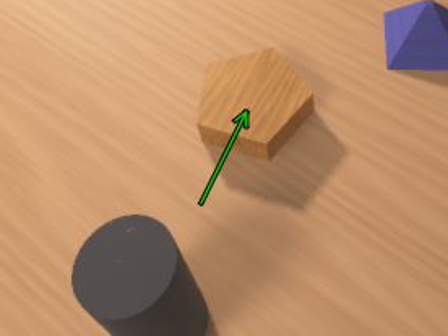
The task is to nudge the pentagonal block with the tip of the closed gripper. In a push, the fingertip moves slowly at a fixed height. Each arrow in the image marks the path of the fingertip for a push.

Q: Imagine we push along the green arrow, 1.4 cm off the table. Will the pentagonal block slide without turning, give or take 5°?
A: Yes

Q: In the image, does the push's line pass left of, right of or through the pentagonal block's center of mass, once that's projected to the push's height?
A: Through it

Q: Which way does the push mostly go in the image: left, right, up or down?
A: up
